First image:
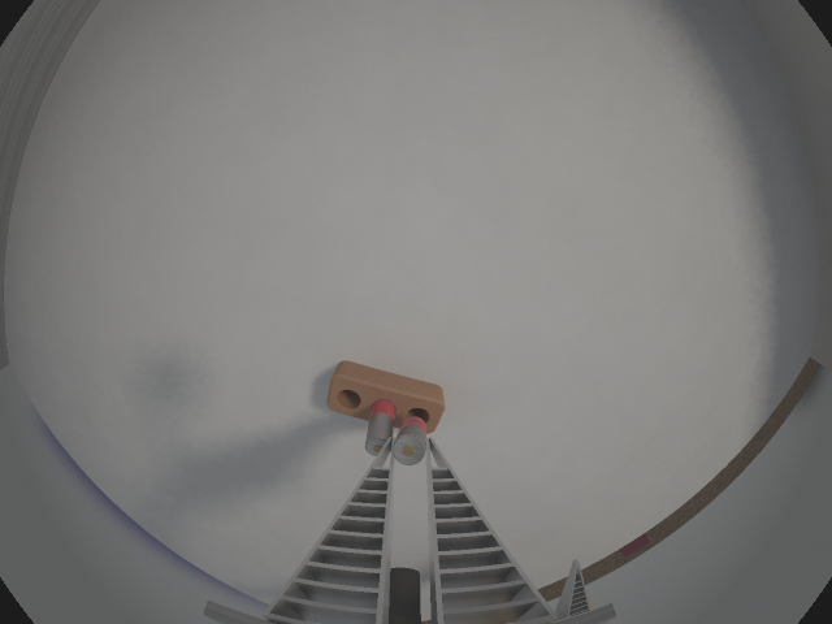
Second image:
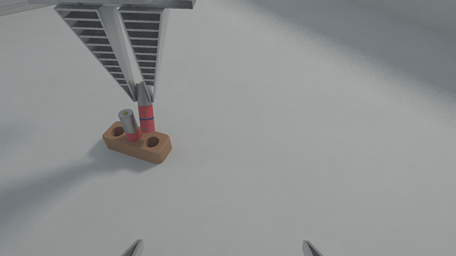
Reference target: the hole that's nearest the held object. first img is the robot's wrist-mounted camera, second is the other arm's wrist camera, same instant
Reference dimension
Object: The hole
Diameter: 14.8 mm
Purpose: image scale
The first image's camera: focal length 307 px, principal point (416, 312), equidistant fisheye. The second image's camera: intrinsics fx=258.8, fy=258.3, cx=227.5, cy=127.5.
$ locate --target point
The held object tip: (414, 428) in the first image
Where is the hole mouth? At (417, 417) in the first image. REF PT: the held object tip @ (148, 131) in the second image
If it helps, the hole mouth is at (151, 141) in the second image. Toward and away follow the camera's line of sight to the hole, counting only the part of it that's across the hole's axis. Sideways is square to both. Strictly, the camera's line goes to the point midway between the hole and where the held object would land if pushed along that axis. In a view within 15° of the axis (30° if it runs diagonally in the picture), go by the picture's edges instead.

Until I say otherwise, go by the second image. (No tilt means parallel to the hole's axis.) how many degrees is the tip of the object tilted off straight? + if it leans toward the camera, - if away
+29°
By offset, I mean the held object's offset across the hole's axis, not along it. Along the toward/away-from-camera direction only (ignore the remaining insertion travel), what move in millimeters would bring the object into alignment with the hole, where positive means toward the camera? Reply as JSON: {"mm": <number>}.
{"mm": 3.2}
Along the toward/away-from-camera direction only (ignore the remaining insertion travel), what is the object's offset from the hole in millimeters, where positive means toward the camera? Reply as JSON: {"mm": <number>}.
{"mm": -3.2}
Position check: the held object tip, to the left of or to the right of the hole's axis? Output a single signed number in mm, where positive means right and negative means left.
-0.5
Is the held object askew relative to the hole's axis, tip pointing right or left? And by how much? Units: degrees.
left, 11°
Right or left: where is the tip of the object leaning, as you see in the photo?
left
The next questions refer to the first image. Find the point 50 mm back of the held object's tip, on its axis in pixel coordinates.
(408, 450)
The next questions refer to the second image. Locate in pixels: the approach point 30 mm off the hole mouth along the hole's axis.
(145, 121)
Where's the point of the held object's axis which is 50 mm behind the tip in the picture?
(142, 82)
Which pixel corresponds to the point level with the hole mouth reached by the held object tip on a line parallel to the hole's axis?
(150, 139)
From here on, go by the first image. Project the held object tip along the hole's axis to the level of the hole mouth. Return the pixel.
(414, 414)
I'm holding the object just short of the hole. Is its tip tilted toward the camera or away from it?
Away from the camera.
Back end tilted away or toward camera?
toward
